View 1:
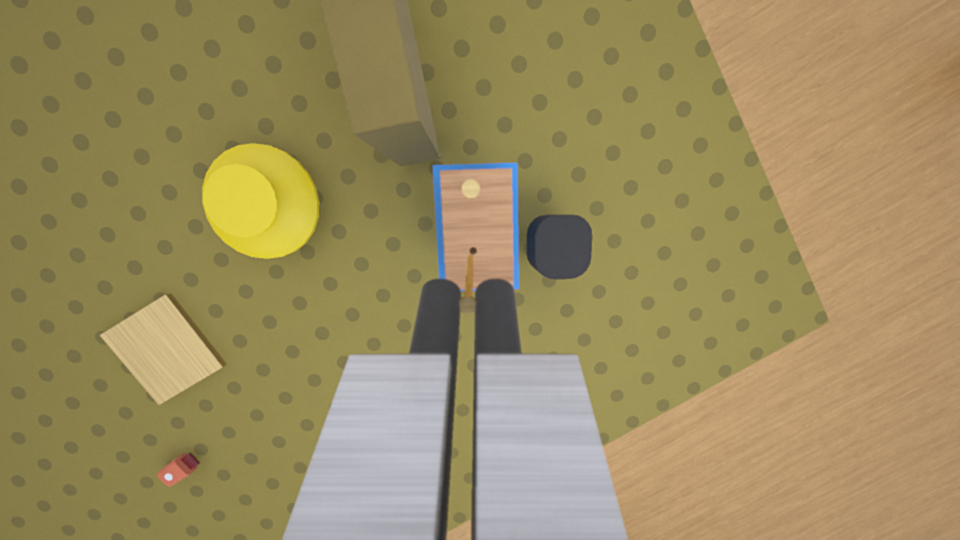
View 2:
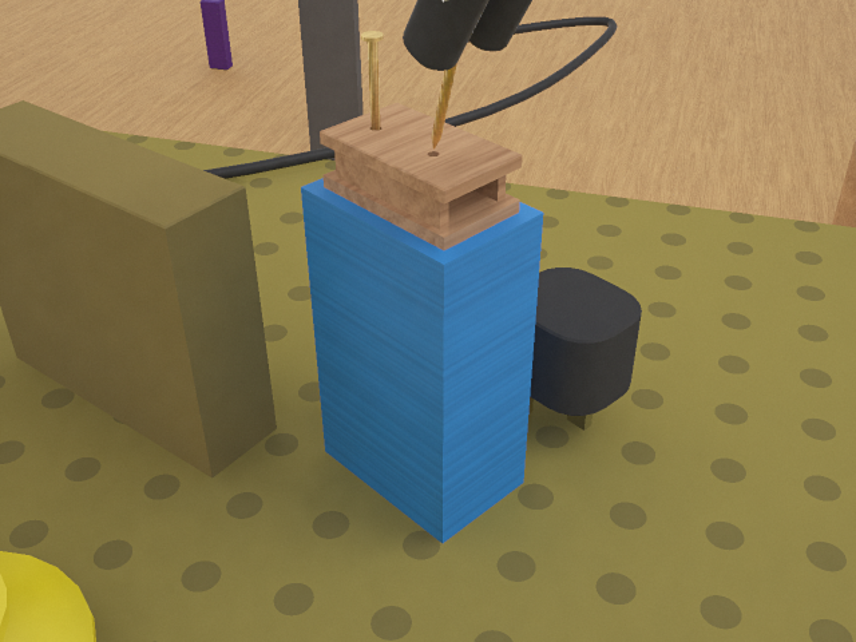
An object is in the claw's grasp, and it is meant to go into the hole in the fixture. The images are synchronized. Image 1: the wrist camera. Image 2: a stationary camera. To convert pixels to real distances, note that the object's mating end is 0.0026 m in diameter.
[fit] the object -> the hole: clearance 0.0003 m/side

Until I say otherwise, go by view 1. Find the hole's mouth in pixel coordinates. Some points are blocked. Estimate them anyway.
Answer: (473, 250)
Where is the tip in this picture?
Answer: (470, 254)
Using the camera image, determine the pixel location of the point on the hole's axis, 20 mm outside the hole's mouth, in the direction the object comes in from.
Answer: (473, 257)
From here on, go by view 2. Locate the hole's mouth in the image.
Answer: (433, 154)
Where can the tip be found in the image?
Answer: (433, 148)
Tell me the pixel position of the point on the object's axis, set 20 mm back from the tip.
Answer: (447, 83)
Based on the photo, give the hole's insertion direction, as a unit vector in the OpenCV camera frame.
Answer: [0.01, 0.81, 0.58]
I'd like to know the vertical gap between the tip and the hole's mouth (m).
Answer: 0.0022 m
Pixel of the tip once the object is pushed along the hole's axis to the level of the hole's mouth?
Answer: (433, 156)
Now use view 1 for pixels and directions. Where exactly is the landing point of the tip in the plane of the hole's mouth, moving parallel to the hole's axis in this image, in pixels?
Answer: (470, 253)
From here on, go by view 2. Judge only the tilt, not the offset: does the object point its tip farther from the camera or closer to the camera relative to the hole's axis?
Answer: farther
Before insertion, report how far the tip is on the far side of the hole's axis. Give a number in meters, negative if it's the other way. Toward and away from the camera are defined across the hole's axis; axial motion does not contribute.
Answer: -0.0015
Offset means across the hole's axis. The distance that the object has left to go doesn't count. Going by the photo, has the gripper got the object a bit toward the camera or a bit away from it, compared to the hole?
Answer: A bit toward the camera, 1.5 mm.
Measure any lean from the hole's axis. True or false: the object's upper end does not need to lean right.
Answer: true
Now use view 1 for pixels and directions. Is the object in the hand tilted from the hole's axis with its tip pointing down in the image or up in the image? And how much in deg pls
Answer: up, 15.8°
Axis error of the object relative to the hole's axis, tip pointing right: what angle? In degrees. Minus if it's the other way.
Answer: 1.3
